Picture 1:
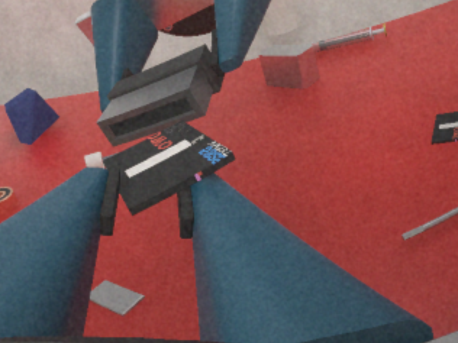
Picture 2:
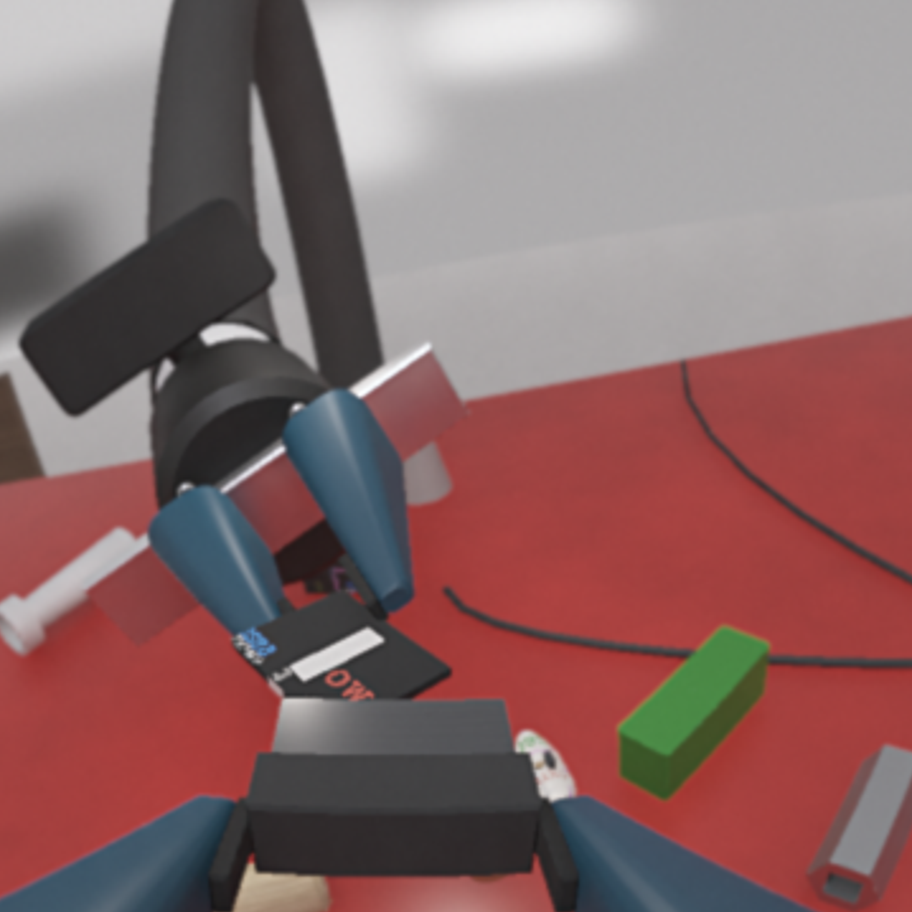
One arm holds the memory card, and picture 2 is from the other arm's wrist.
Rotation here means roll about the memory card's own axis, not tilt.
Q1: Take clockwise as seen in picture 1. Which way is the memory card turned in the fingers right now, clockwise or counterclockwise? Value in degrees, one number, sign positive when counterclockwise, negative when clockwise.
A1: 26.5

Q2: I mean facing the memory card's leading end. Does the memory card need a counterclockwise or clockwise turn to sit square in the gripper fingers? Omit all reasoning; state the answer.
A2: counterclockwise

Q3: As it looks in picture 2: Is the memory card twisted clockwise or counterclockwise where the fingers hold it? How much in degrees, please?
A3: 26.5° clockwise

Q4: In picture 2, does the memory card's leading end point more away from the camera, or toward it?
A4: toward
